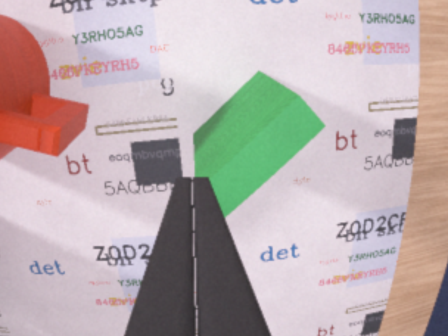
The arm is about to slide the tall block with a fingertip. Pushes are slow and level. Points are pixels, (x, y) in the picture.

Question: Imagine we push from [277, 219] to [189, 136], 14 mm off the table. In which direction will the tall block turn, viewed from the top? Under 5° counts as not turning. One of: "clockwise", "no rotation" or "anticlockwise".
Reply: clockwise
